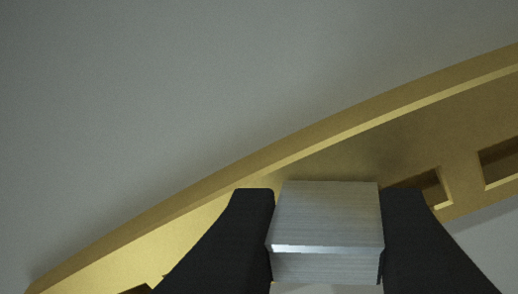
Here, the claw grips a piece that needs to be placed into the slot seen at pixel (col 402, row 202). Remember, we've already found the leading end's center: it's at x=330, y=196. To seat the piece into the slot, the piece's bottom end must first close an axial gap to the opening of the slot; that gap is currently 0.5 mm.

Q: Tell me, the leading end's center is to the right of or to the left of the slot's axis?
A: Left
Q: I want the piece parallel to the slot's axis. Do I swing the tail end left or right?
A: Right
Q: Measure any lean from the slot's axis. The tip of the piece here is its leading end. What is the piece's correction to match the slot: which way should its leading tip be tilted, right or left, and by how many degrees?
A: Left, 2 degrees
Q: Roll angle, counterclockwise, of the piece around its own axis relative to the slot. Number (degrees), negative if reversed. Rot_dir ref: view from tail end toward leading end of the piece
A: -26
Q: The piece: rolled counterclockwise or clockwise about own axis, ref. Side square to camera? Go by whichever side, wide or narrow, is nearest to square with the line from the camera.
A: Counterclockwise
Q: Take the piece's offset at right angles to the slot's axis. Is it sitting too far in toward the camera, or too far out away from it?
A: Too far in toward the camera
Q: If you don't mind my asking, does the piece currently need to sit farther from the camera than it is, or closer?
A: farther
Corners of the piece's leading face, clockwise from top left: x=288, y=182, x=372, y=183, x=370, y=211, x=290, y=209
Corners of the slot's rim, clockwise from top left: x=352, y=202, x=438, y=168, x=449, y=202, x=369, y=232
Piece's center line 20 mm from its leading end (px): x=324, y=261
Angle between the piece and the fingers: 2°
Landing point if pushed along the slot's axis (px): x=330, y=195
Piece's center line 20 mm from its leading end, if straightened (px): x=329, y=261
